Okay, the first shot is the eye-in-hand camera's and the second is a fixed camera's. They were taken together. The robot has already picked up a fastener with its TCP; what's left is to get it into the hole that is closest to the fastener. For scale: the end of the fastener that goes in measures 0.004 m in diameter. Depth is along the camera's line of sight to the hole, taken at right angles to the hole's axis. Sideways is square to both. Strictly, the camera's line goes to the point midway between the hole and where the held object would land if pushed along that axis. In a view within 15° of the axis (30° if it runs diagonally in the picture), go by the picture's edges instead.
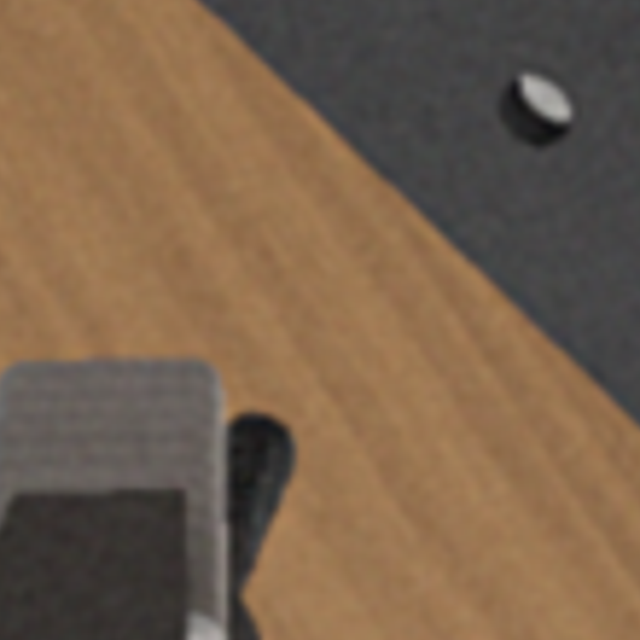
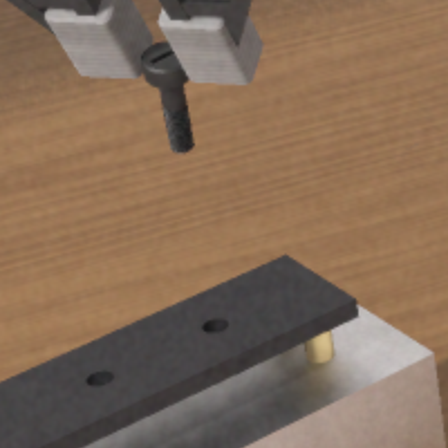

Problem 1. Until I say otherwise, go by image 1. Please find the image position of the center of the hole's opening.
[534, 112]

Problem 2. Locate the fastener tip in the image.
[258, 447]

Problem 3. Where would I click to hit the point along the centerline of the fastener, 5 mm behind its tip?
[235, 500]

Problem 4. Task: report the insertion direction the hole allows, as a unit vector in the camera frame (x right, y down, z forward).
[0.46, -0.35, 0.82]

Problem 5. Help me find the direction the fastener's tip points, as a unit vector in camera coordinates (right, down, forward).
[0.21, -0.27, 0.94]

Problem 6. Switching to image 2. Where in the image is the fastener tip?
[182, 145]

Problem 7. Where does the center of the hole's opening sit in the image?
[215, 325]

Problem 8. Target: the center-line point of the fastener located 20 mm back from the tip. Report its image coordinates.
[166, 58]

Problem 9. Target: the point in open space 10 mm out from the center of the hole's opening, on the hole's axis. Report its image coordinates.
[207, 277]

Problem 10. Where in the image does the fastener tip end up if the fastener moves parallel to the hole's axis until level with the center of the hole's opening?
[214, 327]

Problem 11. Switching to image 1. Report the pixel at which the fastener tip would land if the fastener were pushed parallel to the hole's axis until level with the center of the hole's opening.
[541, 114]

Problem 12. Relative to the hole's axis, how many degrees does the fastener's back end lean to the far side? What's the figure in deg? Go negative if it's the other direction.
-14
